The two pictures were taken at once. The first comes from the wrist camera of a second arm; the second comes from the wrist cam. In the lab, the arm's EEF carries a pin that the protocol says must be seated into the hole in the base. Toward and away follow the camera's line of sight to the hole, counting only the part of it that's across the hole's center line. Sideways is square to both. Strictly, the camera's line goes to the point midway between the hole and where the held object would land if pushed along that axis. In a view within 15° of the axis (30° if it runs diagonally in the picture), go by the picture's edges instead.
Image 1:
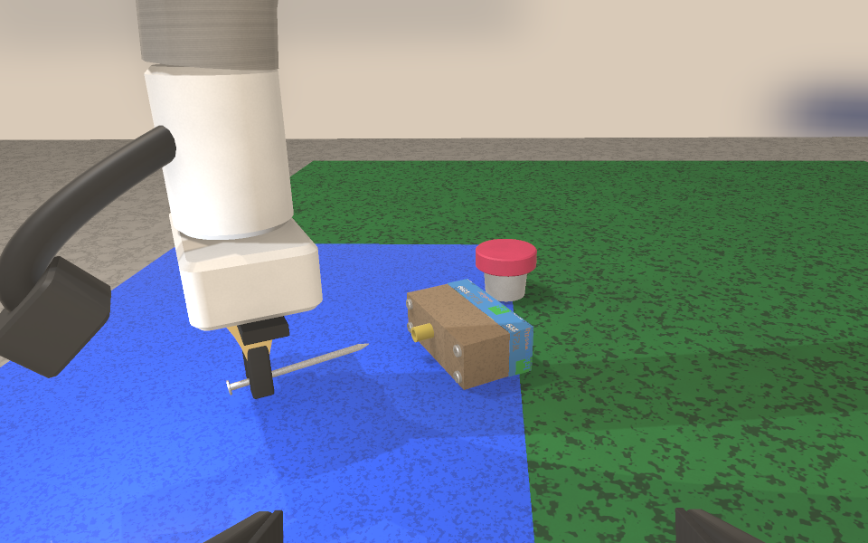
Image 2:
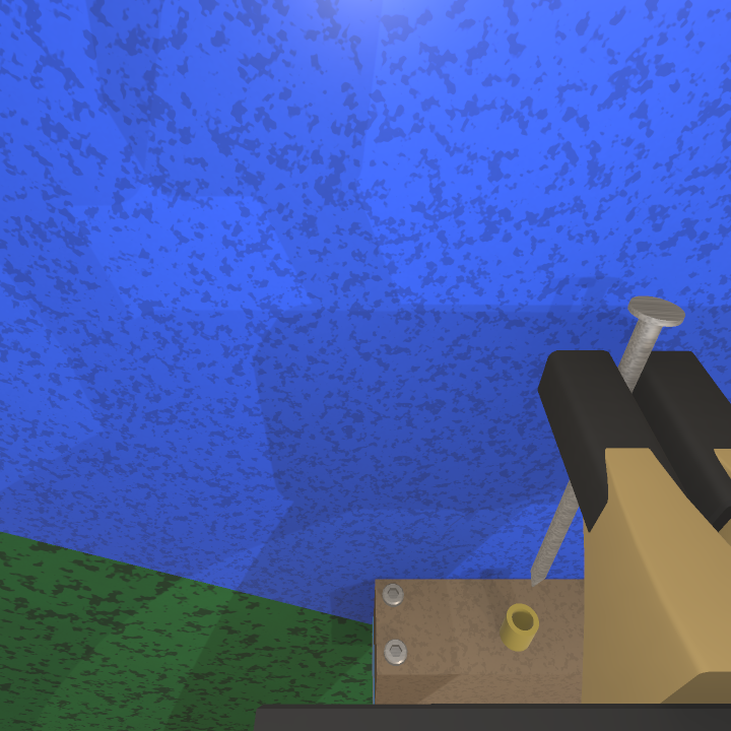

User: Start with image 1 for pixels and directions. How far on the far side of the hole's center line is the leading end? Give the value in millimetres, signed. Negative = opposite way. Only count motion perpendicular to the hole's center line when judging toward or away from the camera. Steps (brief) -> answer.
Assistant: Image 1: leading end at (368, 344), hole at (414, 334)
Image 2: leading end at (532, 585), hole at (522, 619)
Let g be the gap along the axis, d the offset away from image 1's camera, and s the offset downward in image 1
s ≈ -1.3 mm
In image 1 it looks 25.6 mm out along the axis: 0.94 g + 0.33 d = 25.6
In image 2 it looks 7.8 mm out along the axis: 0.46 g + 0.82 d + 0.34 s = 7.8
Solving: g = 29.5 mm, d = -6.5 mm
So: -6.5

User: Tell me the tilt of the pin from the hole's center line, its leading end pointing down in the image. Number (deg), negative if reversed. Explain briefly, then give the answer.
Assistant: Leading end at (368, 344)
50 mm back along its center line: (278, 372)
If it were straight, that would be at (278, 367)
The difference has a component of 5.3 px down in the image
At about 1.91 px/mm, that's 5.3 / 1.91 = 2.8 mm
Its back end leans asin(2.8 / 50) = 3° that way, so its leading end points up in the image
So: -3

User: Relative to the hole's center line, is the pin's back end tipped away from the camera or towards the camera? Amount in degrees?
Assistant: away, 6°

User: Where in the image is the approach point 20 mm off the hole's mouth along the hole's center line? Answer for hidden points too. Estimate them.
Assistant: (382, 342)

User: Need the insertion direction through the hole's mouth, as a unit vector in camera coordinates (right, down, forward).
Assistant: [0.89, -0.19, 0.41]

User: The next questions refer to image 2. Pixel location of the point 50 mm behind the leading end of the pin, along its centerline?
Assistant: (601, 432)

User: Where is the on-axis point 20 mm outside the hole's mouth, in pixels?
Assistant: (539, 586)

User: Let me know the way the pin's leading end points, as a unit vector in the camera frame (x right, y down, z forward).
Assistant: [-0.06, 0.81, 0.58]

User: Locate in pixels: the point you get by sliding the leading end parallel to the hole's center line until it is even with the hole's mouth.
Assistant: (508, 635)

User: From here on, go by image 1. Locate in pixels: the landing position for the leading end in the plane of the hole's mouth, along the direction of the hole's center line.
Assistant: (417, 331)

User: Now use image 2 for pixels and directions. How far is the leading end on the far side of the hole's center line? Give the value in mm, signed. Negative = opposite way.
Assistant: -6.5

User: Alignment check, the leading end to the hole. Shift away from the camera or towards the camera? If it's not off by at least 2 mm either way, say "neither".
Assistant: away
